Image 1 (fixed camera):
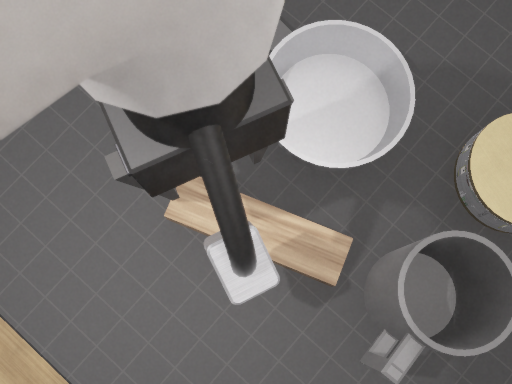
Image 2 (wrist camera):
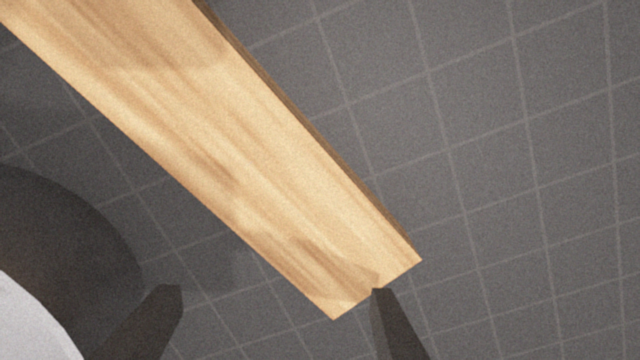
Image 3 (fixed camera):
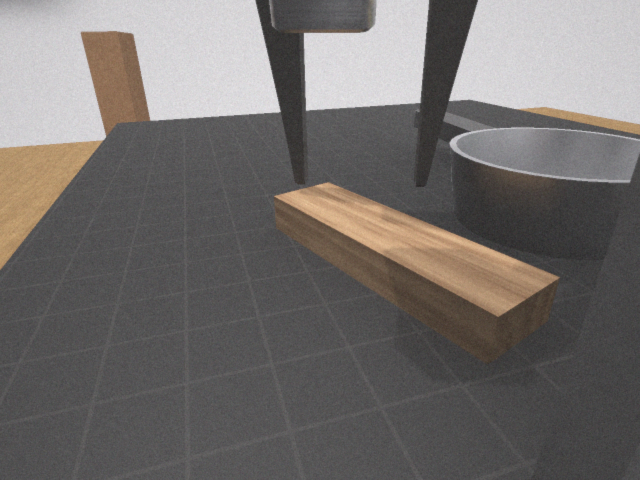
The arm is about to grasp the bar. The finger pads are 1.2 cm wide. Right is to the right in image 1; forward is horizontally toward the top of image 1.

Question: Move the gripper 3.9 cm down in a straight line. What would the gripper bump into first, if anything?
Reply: The bar
